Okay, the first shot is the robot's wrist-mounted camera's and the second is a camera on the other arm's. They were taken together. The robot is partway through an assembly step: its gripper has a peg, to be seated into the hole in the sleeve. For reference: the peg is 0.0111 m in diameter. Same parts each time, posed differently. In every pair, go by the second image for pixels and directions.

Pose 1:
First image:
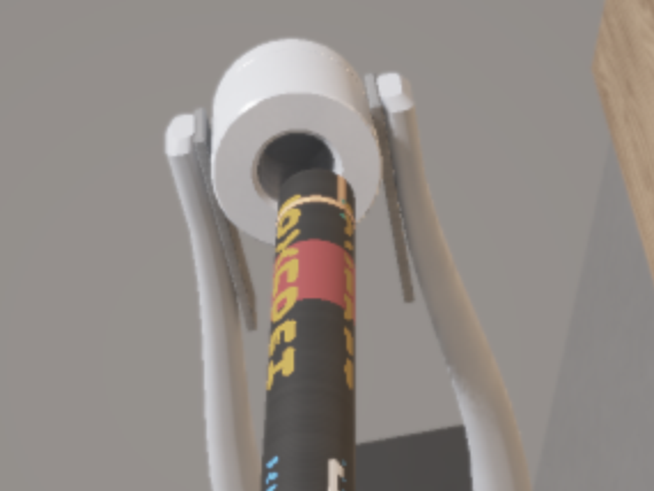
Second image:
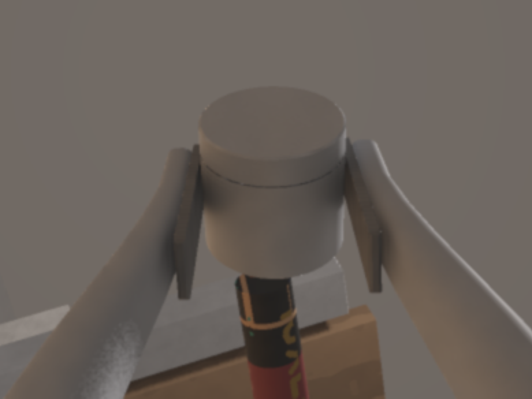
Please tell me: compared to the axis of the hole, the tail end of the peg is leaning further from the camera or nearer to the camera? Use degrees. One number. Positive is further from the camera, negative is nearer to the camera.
-13.6
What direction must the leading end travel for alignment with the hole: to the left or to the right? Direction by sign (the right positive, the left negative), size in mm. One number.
2.4
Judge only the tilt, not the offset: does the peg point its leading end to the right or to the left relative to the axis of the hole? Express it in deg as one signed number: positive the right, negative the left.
-6.9
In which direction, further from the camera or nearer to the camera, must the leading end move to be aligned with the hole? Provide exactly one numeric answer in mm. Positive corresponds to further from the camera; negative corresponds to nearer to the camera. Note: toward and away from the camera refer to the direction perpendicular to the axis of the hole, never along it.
0.4
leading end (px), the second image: (262, 280)
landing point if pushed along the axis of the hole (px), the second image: (261, 235)
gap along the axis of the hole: 10.7 mm

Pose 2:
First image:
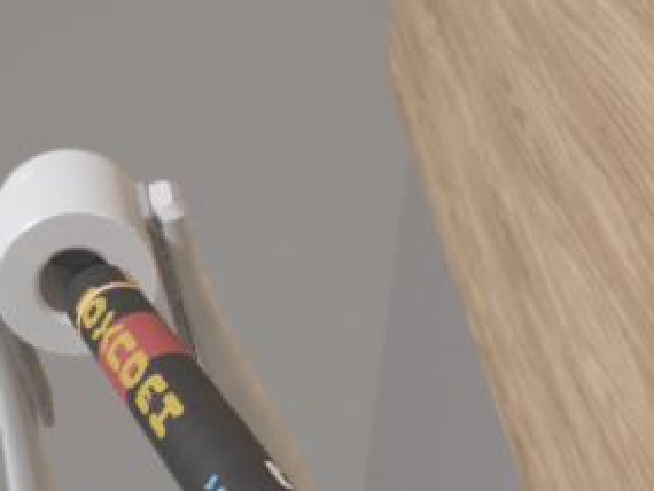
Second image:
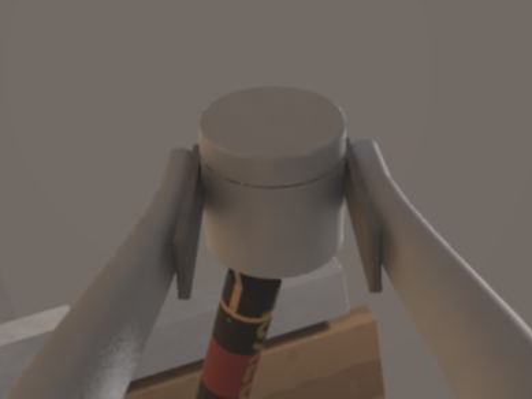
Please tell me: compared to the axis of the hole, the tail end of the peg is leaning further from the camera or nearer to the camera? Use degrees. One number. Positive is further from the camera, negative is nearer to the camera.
-4.0
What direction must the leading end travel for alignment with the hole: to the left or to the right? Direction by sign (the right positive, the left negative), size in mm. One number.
3.9
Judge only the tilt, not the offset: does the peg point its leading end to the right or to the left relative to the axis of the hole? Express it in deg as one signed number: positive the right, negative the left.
14.2
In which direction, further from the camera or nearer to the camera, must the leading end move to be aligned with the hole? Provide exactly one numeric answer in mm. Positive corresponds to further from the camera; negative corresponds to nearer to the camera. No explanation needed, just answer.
-3.5
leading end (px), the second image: (255, 274)
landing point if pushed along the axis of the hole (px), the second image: (253, 223)
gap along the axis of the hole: 12.7 mm

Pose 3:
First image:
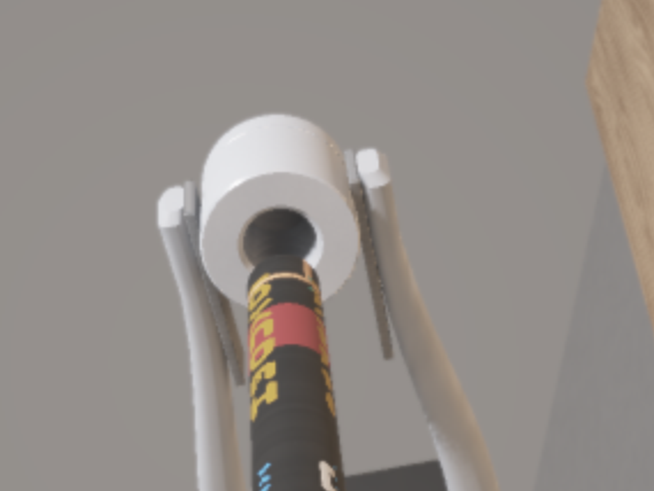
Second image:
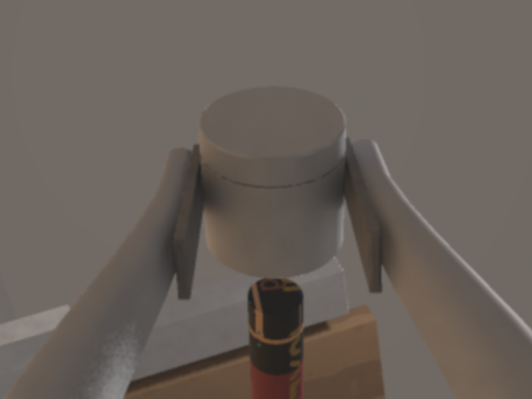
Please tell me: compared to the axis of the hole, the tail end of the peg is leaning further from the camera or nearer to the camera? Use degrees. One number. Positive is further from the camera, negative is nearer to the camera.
0.0
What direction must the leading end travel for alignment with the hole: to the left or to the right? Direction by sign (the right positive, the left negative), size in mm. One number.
0.0
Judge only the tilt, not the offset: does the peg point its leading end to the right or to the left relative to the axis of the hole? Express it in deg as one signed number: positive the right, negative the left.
0.0
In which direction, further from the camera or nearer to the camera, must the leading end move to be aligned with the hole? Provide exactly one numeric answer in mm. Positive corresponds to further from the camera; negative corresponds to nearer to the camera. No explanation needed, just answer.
0.0
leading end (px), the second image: (275, 295)
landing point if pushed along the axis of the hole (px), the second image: (273, 234)
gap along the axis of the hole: 15.0 mm

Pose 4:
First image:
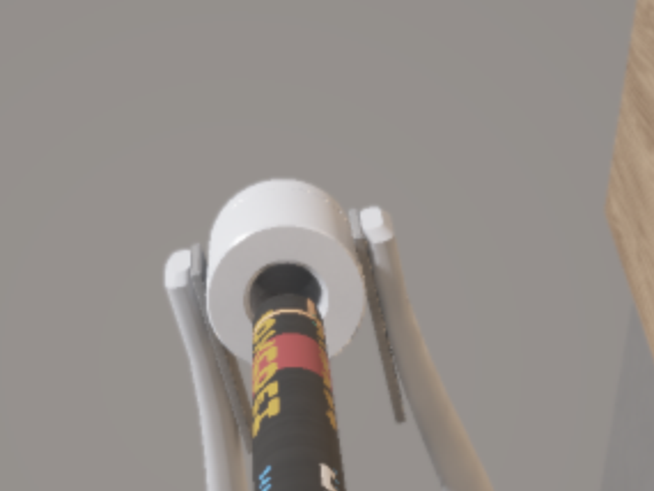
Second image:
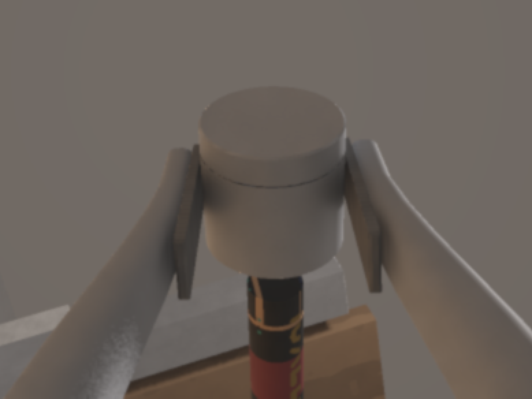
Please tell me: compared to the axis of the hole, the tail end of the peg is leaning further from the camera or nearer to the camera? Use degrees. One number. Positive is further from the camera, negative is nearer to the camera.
0.0
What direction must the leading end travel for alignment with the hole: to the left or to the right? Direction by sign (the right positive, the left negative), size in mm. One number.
0.0
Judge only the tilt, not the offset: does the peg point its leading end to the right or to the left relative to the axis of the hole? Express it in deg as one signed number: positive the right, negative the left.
0.0
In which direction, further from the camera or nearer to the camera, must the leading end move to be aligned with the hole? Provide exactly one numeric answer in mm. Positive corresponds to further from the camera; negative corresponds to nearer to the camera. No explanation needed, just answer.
0.0
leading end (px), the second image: (274, 282)
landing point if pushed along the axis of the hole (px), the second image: (274, 234)
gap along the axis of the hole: 11.6 mm
